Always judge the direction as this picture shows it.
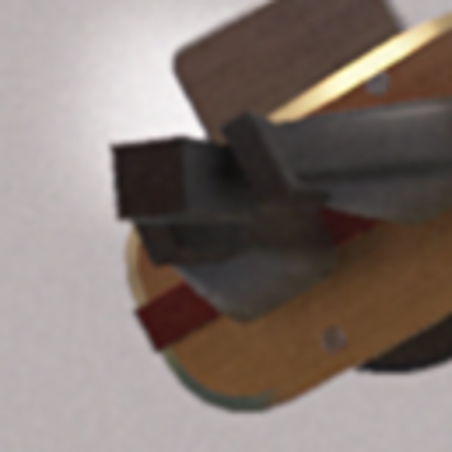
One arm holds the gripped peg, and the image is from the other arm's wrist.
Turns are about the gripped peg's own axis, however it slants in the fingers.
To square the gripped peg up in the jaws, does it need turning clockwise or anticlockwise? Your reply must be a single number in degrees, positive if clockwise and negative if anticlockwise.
-22.9

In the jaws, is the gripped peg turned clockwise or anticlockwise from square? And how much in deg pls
22.9 deg clockwise
